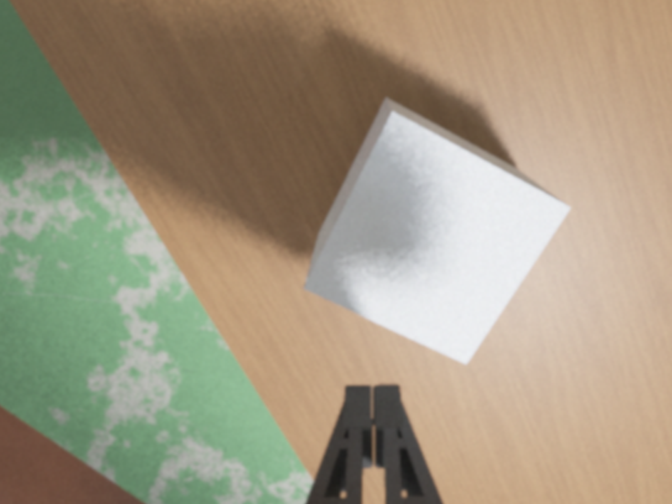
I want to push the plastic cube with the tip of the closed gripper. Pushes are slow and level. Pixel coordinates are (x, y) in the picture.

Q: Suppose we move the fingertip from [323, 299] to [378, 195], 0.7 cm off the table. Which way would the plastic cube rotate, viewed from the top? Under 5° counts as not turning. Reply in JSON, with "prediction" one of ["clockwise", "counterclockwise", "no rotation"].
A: {"prediction": "clockwise"}
